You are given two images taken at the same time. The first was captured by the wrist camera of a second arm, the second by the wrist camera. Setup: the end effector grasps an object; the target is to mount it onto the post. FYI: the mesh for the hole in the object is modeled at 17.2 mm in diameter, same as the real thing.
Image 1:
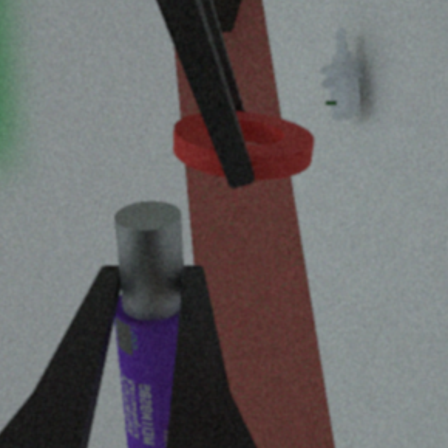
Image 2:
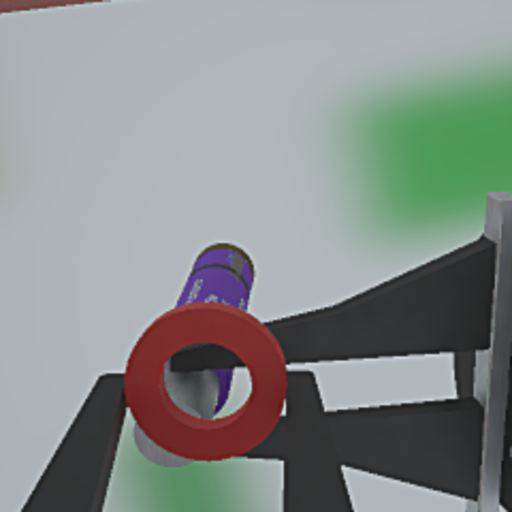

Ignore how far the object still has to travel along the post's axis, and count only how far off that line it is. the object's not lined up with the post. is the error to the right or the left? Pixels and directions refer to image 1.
to the right

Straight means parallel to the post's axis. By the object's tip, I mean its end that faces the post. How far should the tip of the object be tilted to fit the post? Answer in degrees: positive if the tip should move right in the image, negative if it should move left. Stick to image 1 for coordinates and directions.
+5°

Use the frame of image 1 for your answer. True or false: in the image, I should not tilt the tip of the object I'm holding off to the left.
True

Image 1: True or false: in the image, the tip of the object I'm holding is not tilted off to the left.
False

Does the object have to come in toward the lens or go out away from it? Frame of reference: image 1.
out

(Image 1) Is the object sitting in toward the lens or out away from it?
in

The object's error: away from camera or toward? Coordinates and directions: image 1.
Toward the camera.
